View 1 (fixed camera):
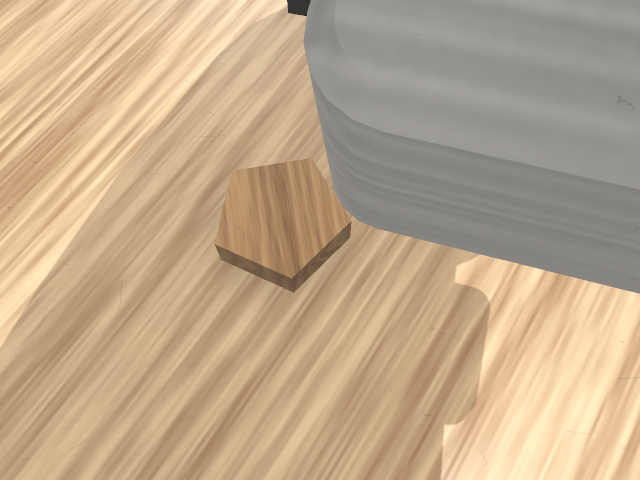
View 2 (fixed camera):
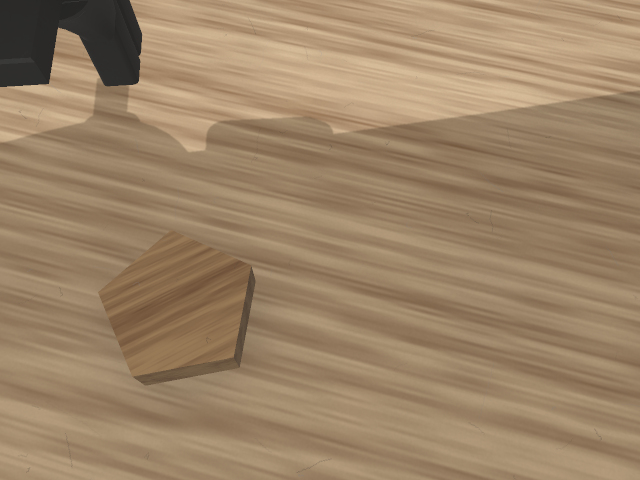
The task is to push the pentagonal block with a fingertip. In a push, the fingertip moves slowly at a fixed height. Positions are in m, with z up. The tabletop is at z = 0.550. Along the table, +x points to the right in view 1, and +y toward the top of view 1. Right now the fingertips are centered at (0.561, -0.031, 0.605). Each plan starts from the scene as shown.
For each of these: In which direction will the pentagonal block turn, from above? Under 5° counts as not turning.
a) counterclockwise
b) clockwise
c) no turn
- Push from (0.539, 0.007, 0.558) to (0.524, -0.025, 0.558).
b
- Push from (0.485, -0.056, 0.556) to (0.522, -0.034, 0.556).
a
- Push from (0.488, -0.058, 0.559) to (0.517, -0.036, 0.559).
a
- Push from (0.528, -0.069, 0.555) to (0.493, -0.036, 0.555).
b
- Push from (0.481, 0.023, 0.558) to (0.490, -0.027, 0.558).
a
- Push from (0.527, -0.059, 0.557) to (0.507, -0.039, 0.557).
b
